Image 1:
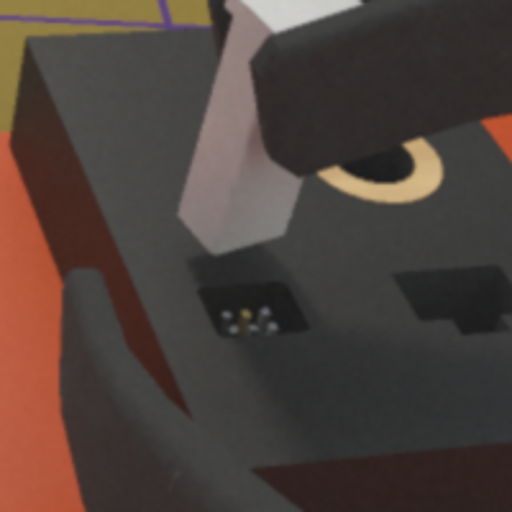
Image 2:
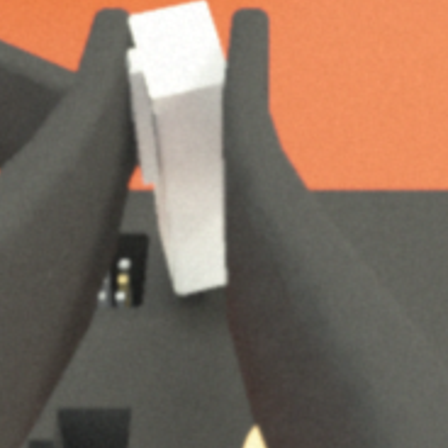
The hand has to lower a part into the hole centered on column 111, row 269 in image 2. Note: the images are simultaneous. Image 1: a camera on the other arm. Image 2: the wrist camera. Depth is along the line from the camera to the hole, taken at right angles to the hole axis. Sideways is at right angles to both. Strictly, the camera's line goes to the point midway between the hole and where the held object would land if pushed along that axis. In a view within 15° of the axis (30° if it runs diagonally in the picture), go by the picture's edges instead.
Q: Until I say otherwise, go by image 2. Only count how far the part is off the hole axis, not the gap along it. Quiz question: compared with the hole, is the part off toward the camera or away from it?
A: Toward it

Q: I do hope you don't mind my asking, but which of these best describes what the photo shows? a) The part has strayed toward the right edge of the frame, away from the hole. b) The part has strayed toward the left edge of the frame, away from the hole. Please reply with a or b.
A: a

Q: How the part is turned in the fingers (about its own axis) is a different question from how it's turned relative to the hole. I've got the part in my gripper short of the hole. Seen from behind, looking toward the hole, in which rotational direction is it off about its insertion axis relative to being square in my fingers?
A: Counter-clockwise

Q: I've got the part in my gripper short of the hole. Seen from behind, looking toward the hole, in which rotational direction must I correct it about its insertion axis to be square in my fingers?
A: Clockwise

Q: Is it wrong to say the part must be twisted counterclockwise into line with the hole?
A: Yes

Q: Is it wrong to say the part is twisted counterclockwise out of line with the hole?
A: No

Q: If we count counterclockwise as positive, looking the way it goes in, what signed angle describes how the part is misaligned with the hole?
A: 15°

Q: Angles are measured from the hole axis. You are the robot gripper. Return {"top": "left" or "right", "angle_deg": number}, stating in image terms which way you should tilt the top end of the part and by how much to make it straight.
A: {"top": "right", "angle_deg": 2}

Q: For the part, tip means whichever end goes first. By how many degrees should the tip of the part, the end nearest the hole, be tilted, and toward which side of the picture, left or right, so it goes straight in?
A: 2° to the left

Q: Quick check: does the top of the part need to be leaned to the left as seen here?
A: No.
